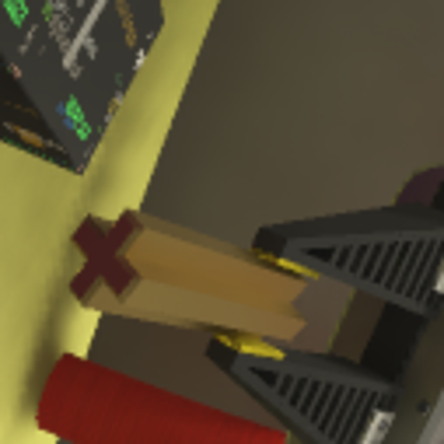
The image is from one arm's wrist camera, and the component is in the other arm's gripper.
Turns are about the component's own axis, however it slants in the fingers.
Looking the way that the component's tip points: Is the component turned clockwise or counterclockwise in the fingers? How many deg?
counterclockwise, 19 deg
